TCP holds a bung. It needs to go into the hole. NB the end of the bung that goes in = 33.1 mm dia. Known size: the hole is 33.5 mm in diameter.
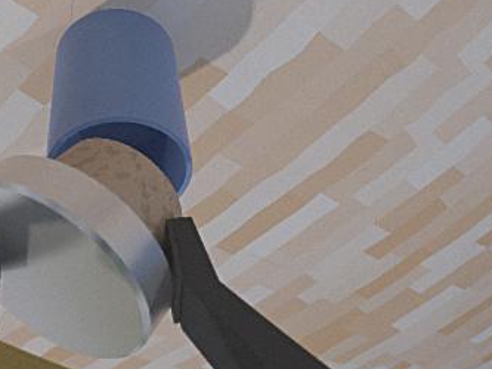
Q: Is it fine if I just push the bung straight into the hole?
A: Not yet. Tilt the bung's back end 32.6° right and 4.0° away from the camera, pivoting on its leading end. Move the bung 9 mm away from the camera. Then push it straight in.

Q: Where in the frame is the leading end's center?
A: [120, 195]

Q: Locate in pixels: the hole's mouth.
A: [119, 172]

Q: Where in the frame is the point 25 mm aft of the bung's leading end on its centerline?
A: [53, 268]

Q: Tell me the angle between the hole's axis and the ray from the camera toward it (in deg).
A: 44.7°

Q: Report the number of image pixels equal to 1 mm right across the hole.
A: 4.1

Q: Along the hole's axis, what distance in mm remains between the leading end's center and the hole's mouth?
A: 16 mm

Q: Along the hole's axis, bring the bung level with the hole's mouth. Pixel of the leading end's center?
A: [119, 146]

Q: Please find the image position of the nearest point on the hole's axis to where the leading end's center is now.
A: [120, 221]

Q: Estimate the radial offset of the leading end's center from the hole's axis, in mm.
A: 9 mm
